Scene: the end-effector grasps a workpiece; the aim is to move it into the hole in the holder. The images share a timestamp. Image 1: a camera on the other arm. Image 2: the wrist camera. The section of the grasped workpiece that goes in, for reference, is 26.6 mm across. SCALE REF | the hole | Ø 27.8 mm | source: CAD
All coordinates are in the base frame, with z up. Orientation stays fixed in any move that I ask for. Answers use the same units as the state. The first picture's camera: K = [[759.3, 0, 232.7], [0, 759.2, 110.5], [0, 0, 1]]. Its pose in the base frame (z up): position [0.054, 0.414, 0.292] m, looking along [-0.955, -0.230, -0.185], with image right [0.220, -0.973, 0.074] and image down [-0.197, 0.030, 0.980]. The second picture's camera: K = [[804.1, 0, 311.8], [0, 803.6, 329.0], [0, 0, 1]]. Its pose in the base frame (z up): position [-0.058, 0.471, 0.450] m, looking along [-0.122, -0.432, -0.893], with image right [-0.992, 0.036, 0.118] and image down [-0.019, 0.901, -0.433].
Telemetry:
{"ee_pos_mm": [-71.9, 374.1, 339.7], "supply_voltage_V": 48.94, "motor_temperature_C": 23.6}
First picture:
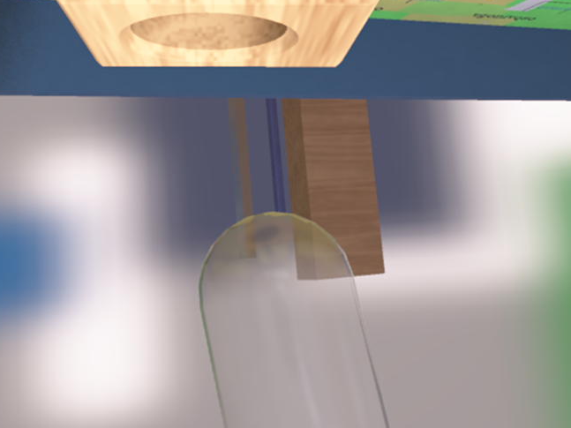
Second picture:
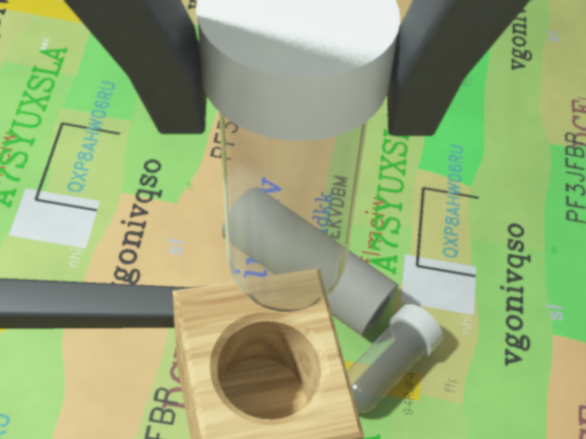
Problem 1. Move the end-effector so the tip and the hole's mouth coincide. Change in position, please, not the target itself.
[1.5, 7.0, -31.1]

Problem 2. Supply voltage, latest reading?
48.94 V
